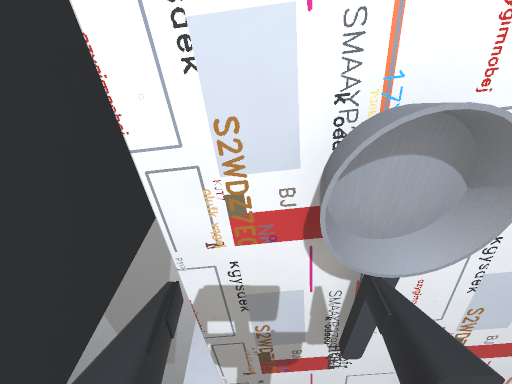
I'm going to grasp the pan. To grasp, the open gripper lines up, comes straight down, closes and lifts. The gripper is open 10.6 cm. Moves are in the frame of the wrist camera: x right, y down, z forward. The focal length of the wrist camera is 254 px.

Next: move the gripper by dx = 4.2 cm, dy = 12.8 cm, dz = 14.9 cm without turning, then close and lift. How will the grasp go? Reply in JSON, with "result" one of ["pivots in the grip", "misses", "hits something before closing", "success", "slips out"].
{"result": "hits something before closing"}

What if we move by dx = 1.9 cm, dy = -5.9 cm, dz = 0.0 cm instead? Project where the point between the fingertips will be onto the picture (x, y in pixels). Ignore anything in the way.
(307, 185)

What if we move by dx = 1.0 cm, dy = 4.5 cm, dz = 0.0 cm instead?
(291, 366)
